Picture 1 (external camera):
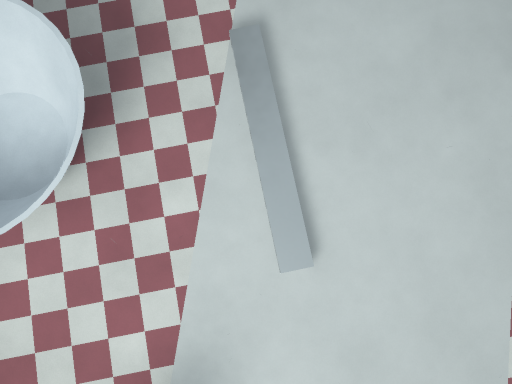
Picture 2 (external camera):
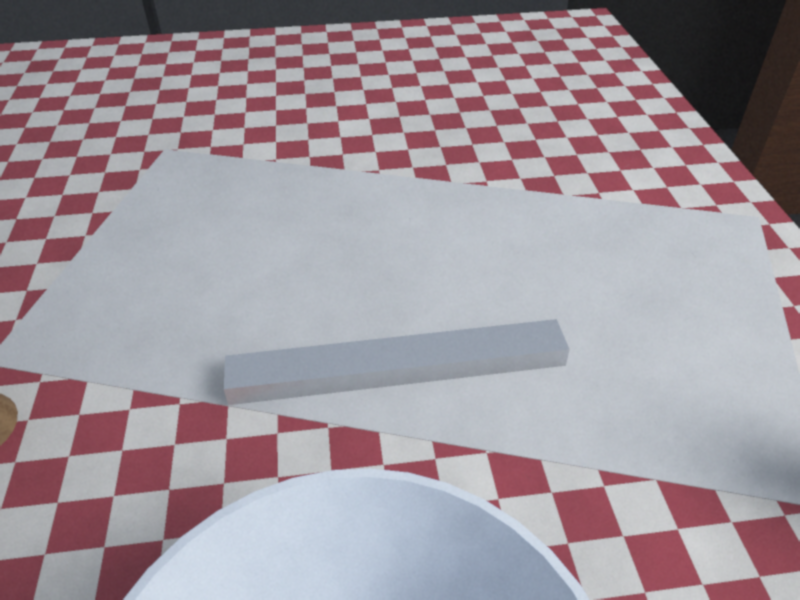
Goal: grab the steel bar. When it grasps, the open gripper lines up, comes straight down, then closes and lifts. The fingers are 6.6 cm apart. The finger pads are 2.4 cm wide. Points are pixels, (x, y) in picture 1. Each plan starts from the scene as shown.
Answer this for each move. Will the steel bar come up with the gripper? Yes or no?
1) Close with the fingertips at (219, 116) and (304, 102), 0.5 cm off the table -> Yes
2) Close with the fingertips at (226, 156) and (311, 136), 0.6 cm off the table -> Yes
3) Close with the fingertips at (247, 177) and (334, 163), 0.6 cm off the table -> Yes
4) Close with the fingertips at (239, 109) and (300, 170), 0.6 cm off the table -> No
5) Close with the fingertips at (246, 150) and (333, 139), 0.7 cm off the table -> Yes
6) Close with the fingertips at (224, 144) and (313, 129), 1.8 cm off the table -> No
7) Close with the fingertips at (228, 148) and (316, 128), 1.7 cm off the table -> No
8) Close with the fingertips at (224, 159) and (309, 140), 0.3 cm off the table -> Yes
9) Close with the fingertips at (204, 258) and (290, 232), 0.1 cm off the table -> No
